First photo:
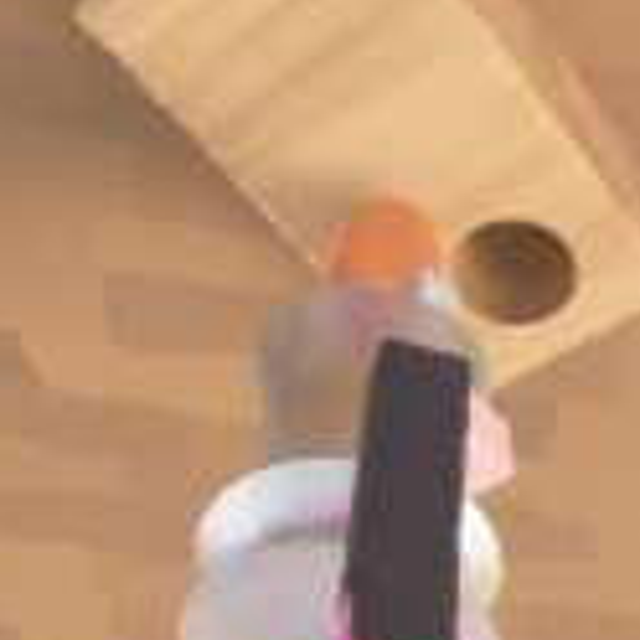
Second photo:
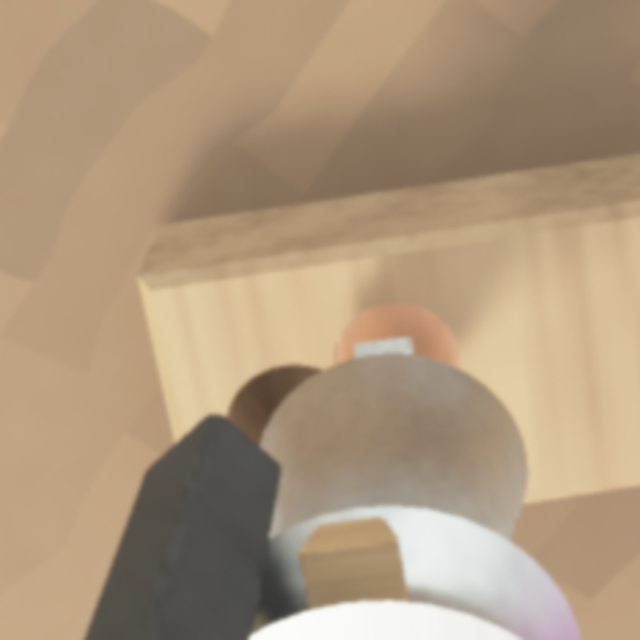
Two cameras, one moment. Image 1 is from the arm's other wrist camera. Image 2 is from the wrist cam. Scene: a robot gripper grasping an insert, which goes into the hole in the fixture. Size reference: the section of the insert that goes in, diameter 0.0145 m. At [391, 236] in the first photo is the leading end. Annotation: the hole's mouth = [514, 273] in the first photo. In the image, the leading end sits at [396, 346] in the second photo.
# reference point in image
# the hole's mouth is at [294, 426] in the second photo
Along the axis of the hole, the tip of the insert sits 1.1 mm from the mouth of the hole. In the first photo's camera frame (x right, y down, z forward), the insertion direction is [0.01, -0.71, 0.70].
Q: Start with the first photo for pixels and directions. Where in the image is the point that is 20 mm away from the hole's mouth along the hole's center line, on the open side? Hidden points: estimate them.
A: [506, 371]

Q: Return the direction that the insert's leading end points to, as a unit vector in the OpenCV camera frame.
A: [-0.02, -0.74, 0.67]

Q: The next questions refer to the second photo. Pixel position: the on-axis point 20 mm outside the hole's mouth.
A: [286, 522]

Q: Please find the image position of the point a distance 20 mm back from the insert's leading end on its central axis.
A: [394, 435]

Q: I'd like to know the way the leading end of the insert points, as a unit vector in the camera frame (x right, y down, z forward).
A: [-0.03, -0.31, 0.95]

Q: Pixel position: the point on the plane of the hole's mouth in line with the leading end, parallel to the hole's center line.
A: [396, 342]

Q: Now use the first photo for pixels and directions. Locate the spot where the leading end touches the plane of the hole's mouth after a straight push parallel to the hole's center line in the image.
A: [392, 230]

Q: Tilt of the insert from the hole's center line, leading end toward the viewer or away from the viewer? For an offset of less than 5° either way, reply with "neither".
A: neither

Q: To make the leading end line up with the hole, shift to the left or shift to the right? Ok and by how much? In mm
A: 16 mm right

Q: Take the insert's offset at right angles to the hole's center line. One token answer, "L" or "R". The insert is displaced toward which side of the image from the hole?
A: L

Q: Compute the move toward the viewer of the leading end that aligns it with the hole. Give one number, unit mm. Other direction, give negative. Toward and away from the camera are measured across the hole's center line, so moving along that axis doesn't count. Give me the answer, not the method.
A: -4

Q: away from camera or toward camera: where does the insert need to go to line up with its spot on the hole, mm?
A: away from camera, 4 mm

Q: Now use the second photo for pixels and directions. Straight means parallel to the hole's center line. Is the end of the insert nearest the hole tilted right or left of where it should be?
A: right

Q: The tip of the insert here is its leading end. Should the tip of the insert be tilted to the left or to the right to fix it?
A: The tip should be tilted to the left.
